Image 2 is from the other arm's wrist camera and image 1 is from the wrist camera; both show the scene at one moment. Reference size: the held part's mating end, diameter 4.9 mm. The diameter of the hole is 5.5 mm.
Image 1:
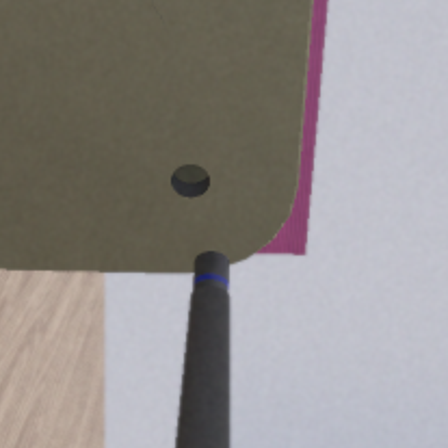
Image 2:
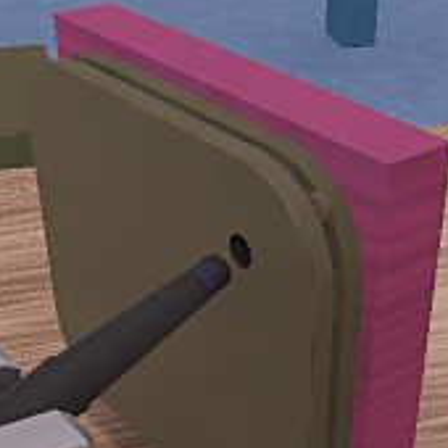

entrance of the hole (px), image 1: (190, 181)
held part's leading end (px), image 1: (211, 261)
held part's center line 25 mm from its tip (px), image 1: (203, 424)
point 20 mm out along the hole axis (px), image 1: (186, 268)
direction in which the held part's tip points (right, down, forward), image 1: [0.04, -0.83, 0.55]
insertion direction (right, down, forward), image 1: [0.01, -0.63, 0.78]
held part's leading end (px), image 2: (218, 269)
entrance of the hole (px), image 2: (240, 251)
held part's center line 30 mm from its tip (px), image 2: (69, 382)
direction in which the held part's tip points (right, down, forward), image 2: [0.52, -0.51, 0.68]
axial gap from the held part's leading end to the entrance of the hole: 9.3 mm
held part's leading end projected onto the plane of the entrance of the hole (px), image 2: (269, 249)
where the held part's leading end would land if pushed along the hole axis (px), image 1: (212, 222)

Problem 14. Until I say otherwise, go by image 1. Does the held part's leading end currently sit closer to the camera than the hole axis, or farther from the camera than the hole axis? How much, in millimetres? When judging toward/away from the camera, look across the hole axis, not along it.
farther, 6.8 mm

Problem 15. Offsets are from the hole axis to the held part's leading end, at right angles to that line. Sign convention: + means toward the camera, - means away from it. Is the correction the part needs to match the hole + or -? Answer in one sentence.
The correction is +.

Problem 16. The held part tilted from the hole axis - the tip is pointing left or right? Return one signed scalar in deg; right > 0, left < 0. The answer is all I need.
+1

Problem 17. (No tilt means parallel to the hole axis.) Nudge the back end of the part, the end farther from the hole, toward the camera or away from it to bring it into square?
Toward the camera

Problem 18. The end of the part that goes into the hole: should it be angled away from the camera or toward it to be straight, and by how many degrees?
Away from the camera, 18°

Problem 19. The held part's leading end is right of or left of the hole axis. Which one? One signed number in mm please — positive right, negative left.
+3.3

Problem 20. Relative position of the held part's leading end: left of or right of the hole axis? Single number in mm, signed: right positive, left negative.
+3.3

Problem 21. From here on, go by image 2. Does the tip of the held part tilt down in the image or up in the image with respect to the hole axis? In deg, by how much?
up, 11°

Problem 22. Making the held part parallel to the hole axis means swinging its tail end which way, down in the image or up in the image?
up

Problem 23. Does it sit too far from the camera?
No.

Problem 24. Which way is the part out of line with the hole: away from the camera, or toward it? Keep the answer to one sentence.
It is out of line toward the camera.
